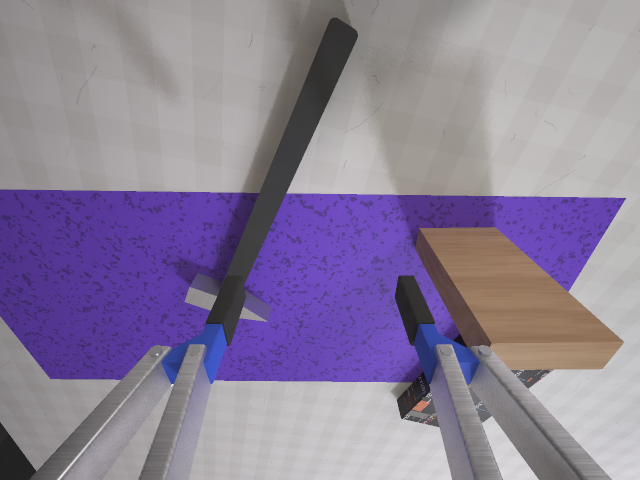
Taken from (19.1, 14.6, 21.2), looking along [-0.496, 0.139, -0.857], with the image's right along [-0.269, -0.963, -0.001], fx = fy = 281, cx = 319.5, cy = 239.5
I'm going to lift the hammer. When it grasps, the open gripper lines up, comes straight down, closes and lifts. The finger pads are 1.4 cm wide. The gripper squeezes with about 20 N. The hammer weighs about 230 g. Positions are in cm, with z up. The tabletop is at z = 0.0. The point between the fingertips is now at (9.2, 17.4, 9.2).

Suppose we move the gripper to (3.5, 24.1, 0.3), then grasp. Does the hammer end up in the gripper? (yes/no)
no

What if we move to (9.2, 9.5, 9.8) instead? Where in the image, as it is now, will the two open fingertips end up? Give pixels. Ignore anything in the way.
(388, 261) and (557, 261)

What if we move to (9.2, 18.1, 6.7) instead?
(242, 263) and (375, 263)

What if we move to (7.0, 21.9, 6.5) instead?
(206, 298) and (326, 298)

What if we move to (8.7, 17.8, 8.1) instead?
(245, 282) and (386, 282)

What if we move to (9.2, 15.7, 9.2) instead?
(273, 280) and (426, 280)

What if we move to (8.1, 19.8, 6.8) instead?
(226, 283) and (353, 282)

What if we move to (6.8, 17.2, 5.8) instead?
(272, 280) and (392, 280)

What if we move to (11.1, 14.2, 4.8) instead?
(295, 209) and (426, 209)
